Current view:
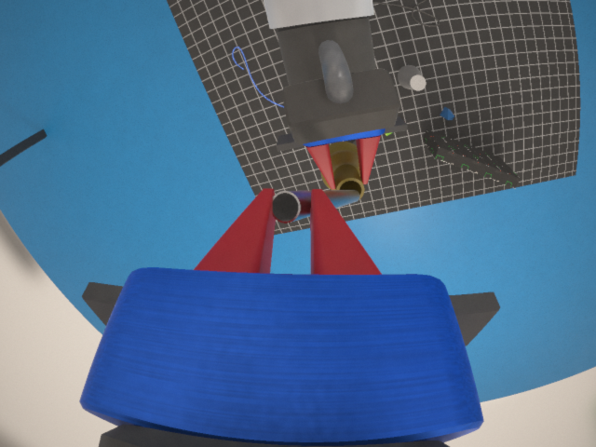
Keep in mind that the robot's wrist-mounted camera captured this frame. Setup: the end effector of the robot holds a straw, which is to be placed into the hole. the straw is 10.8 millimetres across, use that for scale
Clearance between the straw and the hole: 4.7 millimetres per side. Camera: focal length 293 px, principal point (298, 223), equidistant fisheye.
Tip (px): (353, 196)
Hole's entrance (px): (350, 190)
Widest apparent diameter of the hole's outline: 23 px
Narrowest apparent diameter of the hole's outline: 20 px
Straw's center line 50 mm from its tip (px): (344, 197)
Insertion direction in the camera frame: [0.02, -0.56, 0.83]
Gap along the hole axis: 3 mm
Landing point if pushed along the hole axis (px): (353, 194)
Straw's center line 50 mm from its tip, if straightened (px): (363, 228)
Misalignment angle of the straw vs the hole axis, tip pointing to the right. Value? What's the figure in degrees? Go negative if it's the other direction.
+8
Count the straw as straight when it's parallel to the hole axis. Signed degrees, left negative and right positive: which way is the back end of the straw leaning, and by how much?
-8°
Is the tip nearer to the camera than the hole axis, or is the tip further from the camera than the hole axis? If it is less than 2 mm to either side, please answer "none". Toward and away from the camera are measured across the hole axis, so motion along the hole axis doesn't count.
Further
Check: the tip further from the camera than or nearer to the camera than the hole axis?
Further
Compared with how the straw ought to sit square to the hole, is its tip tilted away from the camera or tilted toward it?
Away from the camera
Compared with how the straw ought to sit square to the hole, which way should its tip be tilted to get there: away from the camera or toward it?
Toward it
